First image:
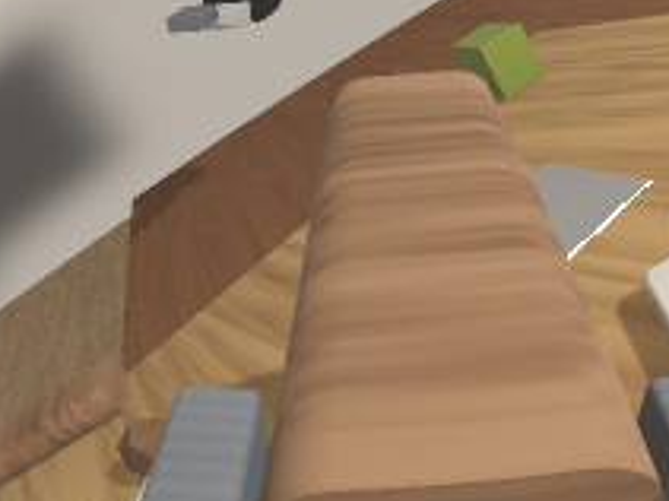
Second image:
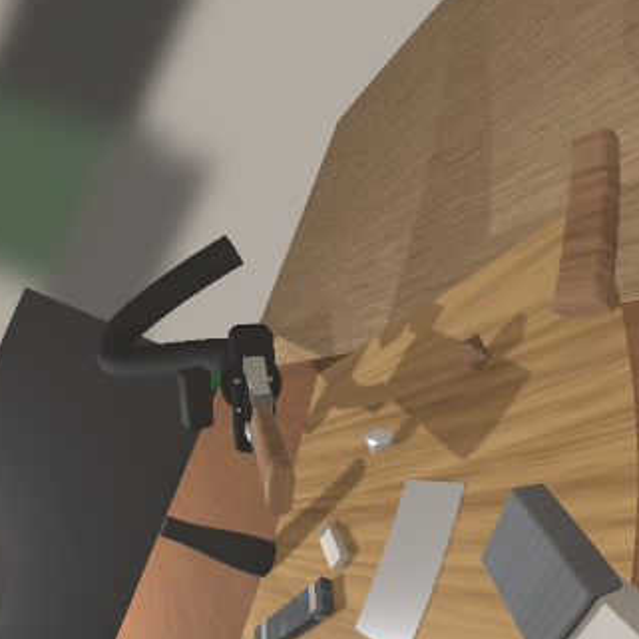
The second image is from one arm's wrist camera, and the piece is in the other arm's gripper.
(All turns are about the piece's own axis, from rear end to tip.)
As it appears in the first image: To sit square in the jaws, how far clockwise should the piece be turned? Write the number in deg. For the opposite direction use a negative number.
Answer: 4.5
